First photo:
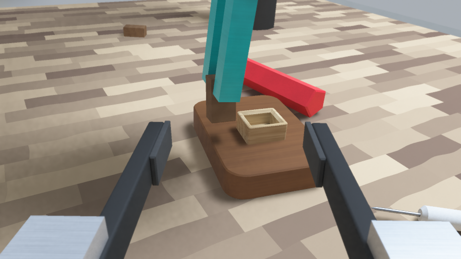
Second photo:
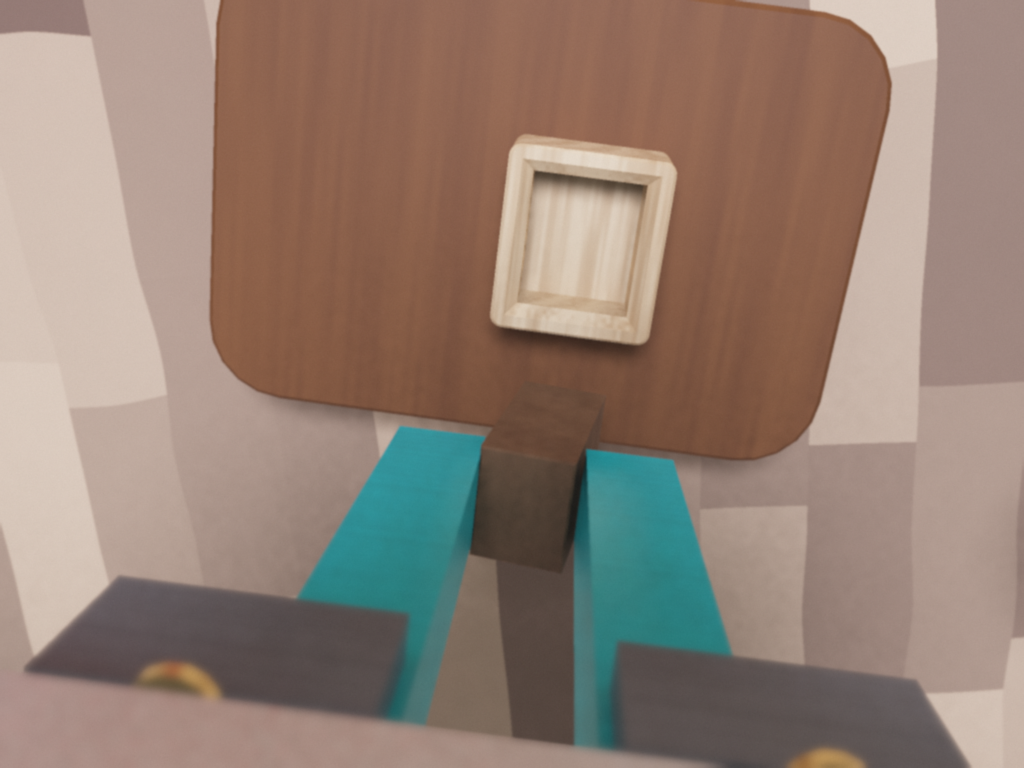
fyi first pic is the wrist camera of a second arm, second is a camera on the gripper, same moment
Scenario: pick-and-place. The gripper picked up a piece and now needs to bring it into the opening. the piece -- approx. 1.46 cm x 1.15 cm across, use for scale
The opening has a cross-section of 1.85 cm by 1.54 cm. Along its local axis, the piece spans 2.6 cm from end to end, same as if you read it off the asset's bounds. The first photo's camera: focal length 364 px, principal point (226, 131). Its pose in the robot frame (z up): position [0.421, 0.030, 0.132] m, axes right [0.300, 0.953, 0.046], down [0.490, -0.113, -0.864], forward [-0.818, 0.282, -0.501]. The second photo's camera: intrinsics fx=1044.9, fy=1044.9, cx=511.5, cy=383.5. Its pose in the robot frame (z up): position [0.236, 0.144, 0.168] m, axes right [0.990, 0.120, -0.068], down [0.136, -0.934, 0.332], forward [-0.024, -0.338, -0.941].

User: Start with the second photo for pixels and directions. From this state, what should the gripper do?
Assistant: Swing the piece's rear end 8.7° right, pivoting on its tip. Shift the piece 1.6 mm right and 26.7 mm towards the camera. Then slide it straight in.
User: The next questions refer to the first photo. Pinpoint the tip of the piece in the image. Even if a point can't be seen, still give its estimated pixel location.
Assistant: (220, 119)
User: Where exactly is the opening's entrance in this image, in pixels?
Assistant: (261, 117)
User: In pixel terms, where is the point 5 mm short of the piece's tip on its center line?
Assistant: (220, 111)
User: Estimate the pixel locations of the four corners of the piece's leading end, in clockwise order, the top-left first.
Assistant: (206, 117), (229, 114), (235, 121), (211, 123)
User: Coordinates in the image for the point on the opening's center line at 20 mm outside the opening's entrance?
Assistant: (265, 87)
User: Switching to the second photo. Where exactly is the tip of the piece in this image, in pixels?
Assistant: (559, 435)
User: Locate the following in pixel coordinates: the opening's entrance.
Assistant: (580, 247)
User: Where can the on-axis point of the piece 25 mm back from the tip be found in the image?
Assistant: (522, 508)
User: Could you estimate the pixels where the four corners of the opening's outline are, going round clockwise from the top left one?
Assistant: (533, 171), (648, 187), (626, 320), (516, 305)
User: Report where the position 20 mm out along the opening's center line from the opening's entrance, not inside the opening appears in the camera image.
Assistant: (579, 283)
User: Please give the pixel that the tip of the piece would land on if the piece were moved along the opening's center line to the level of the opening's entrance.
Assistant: (559, 429)
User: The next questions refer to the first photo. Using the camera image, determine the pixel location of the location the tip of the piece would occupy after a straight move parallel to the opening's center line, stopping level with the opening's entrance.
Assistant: (220, 122)
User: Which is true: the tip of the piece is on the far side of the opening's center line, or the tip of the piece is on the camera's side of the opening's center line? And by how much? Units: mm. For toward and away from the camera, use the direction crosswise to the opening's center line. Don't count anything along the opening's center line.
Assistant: Camera's side, 10.5 mm
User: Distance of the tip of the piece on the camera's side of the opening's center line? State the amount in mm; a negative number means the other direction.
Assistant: 10.5
